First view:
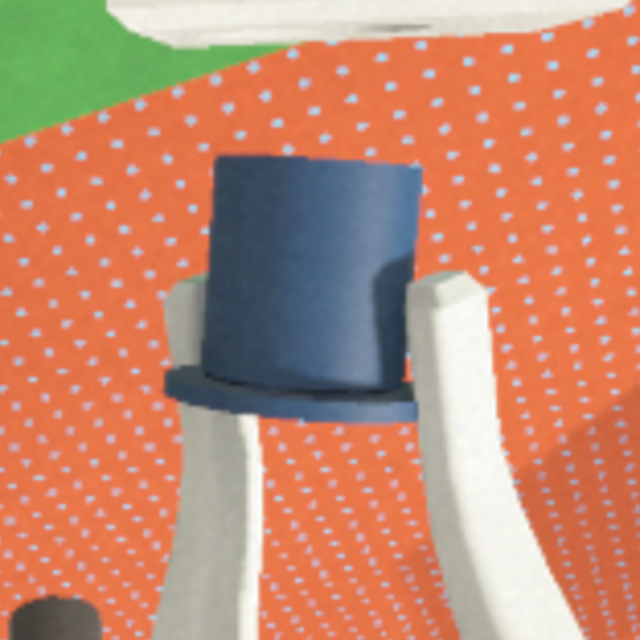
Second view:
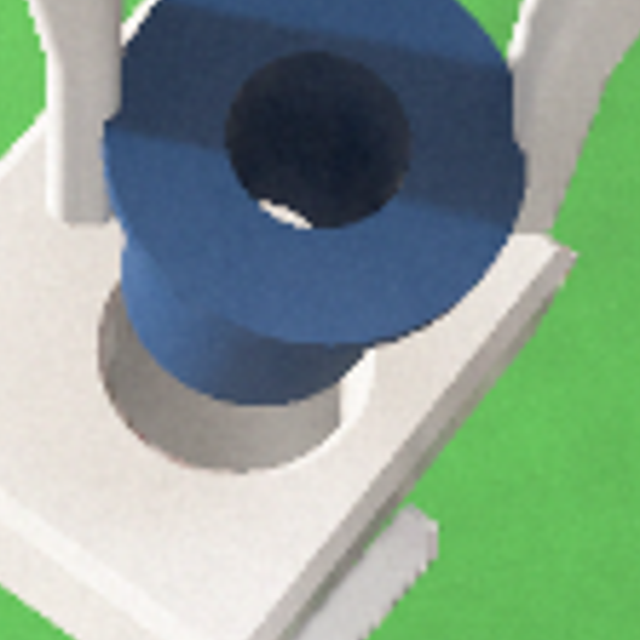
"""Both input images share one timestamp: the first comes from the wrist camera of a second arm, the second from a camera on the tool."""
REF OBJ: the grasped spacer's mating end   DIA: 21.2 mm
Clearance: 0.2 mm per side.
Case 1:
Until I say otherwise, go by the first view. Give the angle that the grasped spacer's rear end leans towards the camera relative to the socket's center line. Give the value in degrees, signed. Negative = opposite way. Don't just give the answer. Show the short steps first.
If it were straight, the grasped spacer would be seen about 93° from end-on
It's seen about 88° from end-on
Its rear end leans 93 - 88 = 5° towards the camera, so its leading end points away from the camera
Answer: 5
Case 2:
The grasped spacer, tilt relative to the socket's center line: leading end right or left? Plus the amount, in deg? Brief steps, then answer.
Leading end at (318, 160)
20 mm back along its center line: (303, 356)
If it were straight, that would be at (323, 355)
The difference has a component of 20.1 px left
At about 9.68 px/mm, that's 20.1 / 9.68 = 2.1 mm
Its rear end leans asin(2.1 / 20) = 6° that way, so its leading end points right
Answer: Right, 6 degrees
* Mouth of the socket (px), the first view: (315, 32)
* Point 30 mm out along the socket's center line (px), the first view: (322, 330)
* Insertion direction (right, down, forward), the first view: [-0.04, -0.98, -0.21]
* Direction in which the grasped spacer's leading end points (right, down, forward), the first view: [0.07, -0.99, -0.15]
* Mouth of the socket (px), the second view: (235, 350)
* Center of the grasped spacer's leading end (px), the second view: (255, 277)
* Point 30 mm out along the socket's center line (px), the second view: (288, 157)
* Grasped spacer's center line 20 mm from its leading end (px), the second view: (305, 168)
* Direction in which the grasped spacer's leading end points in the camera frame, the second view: [-0.09, 0.15, 0.98]
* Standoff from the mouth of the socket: 12.6 mm
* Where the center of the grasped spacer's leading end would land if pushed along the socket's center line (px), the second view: (235, 349)
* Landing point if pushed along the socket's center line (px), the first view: (315, 32)
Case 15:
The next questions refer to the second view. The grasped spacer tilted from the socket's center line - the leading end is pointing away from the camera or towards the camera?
Away
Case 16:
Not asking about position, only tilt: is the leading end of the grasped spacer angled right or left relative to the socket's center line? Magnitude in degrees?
Left, 4 degrees
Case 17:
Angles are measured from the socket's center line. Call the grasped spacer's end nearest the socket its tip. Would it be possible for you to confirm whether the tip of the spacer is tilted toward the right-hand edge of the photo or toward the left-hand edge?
It is tilted toward the left-hand edge.
